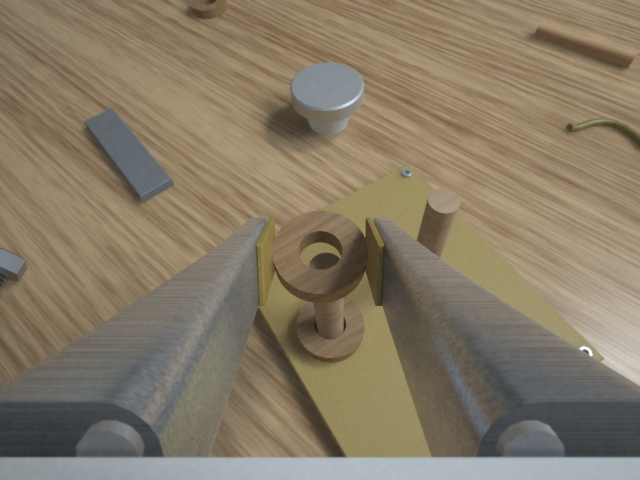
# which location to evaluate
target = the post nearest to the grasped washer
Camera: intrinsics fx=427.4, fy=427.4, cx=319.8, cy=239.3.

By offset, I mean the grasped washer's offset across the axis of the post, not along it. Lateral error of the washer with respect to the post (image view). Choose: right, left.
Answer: Left
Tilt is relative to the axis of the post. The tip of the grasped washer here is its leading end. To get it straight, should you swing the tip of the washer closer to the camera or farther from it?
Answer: closer
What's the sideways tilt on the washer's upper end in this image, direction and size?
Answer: Right, 2.6°
